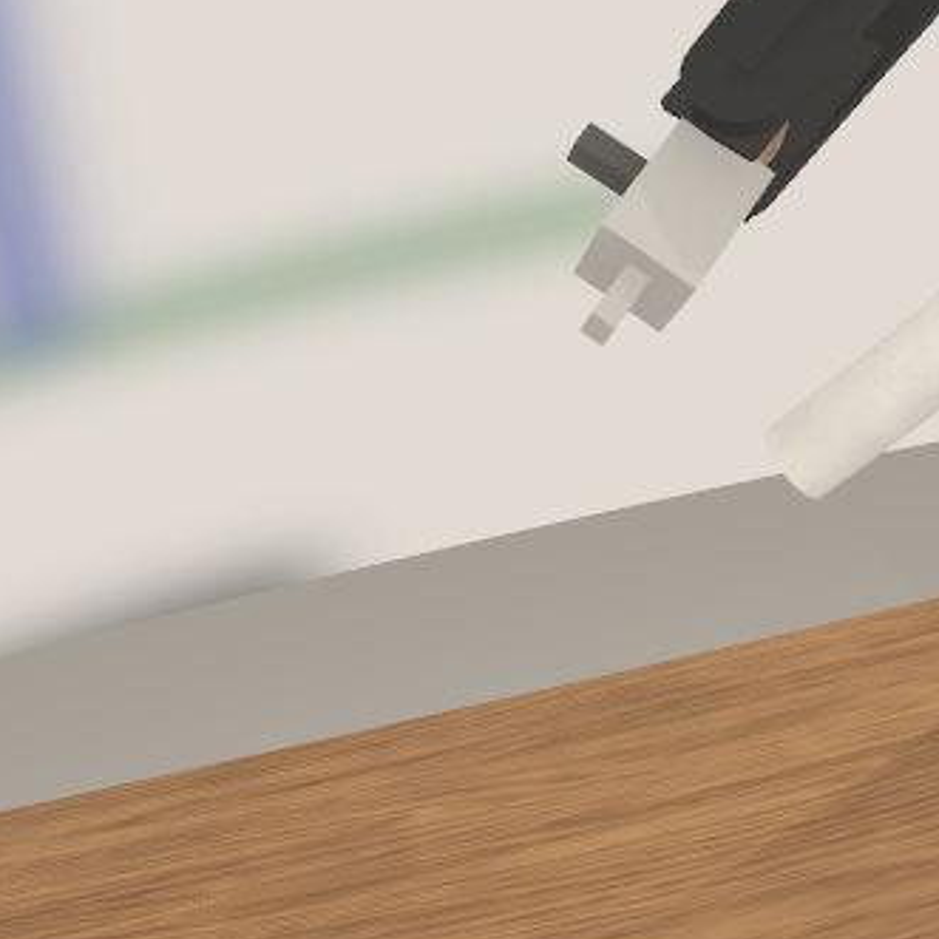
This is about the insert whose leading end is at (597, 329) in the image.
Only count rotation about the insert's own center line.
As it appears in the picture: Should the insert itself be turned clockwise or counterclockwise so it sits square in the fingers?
Counterclockwise

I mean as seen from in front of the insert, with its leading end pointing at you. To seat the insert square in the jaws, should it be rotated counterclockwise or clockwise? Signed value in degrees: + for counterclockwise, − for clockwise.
16

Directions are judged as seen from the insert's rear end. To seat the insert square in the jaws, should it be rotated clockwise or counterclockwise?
Clockwise
